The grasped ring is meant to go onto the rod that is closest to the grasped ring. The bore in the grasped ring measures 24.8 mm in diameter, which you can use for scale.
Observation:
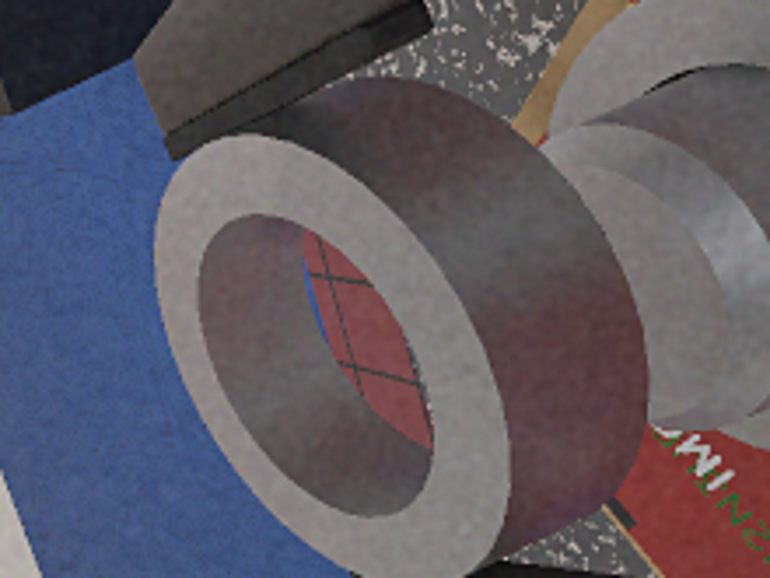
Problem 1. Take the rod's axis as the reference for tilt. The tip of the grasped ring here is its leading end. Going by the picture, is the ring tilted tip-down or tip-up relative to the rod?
tip-up
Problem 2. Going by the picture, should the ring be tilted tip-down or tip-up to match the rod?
tip-down
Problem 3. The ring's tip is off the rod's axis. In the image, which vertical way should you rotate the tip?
Down
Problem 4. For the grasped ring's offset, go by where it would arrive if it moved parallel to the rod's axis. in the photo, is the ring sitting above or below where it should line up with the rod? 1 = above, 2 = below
1
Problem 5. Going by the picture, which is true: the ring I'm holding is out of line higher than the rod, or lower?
higher
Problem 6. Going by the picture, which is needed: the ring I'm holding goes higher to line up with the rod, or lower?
lower
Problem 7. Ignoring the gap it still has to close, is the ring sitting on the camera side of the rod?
No
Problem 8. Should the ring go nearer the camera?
Yes
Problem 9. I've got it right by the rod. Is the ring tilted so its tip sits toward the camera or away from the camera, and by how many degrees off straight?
Tip away from the camera, 5°
